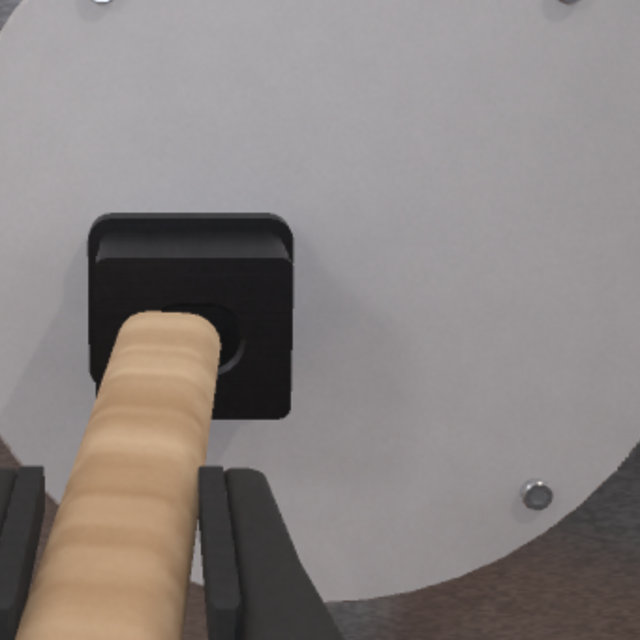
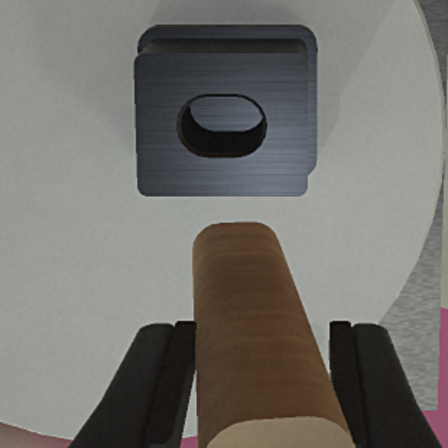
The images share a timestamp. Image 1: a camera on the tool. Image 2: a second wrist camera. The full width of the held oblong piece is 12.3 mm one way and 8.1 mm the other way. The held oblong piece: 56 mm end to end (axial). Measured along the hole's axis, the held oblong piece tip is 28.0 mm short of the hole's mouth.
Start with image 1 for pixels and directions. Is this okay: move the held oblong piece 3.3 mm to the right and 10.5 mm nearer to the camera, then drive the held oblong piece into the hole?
Not yet. That move goes the wrong way. Tilt the held oblong piece's tail end 7.5 deg to the right and 5.5 deg nearer to the camera, pivoting on its leading end. Shift the held oblong piece 3.3 mm to the right and 10.5 mm further from the camera. Then guide it straight in.

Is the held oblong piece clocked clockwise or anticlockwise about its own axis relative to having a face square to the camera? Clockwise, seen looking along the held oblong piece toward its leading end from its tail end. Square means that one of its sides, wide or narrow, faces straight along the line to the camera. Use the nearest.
anticlockwise

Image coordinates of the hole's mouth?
[193, 339]

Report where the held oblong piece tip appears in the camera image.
[168, 343]

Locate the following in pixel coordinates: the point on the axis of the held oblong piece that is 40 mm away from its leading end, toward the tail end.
[115, 570]

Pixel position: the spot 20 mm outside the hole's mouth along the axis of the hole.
[199, 396]

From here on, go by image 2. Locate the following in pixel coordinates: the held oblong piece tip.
[236, 250]

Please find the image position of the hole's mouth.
[221, 126]

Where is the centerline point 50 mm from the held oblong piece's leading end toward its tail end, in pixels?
[272, 432]

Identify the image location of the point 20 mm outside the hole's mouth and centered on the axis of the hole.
[210, 162]

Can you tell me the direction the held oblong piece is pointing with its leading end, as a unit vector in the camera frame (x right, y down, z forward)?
[-0.12, -0.06, 0.99]

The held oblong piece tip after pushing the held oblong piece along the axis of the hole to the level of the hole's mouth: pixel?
[246, 184]

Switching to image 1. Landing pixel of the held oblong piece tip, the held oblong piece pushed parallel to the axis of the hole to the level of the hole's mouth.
[166, 272]

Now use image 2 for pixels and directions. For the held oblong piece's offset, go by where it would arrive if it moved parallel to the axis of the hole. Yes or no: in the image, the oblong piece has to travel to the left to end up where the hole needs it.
Yes

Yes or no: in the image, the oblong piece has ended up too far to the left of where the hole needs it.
No
